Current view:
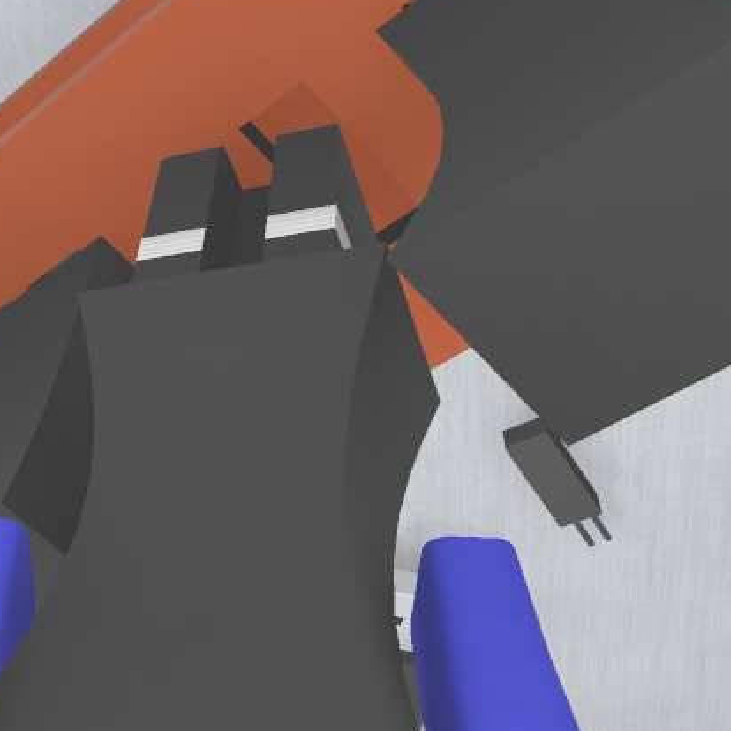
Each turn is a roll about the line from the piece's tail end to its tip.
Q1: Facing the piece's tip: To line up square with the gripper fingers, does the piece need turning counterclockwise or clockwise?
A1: Counterclockwise
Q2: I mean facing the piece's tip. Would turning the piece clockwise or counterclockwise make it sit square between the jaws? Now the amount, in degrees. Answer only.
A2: 20 degrees counterclockwise
